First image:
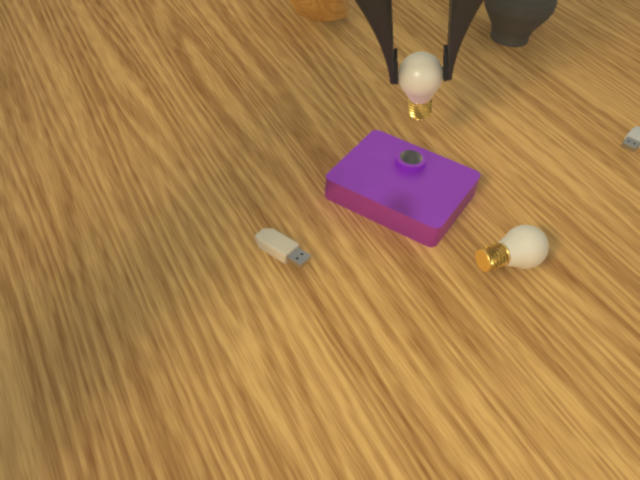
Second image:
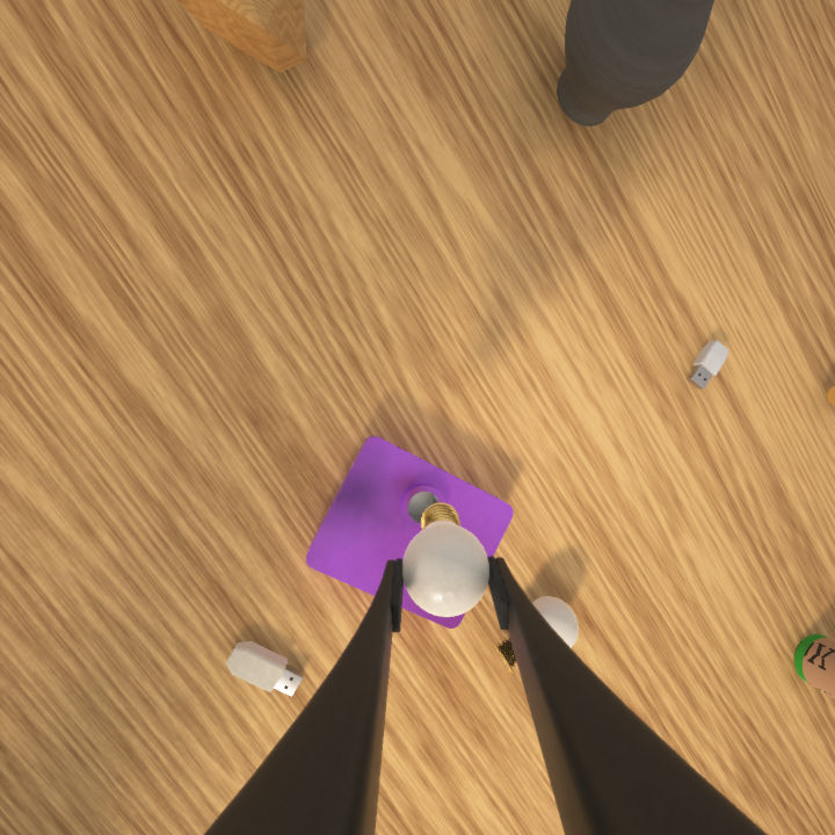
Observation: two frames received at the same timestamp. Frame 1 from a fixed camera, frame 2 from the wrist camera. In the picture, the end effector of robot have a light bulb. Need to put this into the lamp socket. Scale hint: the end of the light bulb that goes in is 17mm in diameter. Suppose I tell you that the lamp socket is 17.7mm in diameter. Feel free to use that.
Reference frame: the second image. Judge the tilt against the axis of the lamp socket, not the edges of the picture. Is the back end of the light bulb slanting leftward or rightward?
It slants leftward.

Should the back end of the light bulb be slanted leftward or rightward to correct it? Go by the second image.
It should be slanted rightward.

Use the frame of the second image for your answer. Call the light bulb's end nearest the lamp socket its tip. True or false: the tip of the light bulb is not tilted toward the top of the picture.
False

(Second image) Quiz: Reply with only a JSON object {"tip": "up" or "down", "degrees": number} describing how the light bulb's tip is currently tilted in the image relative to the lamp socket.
{"tip": "up", "degrees": 13}

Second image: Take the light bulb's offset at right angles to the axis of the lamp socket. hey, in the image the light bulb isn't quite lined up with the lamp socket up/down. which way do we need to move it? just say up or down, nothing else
down

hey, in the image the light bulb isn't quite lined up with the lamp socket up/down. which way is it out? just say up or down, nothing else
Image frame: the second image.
up
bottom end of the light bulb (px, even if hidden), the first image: (420, 112)
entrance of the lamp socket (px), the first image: (411, 157)
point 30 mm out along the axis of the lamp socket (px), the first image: (417, 124)
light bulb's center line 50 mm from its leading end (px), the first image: (420, 59)
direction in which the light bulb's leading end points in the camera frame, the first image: [0.13, 0.53, 0.84]
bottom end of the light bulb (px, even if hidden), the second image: (440, 518)
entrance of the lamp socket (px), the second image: (424, 507)
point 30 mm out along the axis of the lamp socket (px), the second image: (435, 522)
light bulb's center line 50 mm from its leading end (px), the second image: (448, 594)
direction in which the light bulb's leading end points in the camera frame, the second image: [0.00, -0.24, 0.97]
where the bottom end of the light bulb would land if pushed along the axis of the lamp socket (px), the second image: (425, 500)
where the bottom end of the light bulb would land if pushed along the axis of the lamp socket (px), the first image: (411, 153)

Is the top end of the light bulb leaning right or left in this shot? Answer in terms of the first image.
Left.

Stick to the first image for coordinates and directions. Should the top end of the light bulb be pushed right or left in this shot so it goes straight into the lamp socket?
Right.
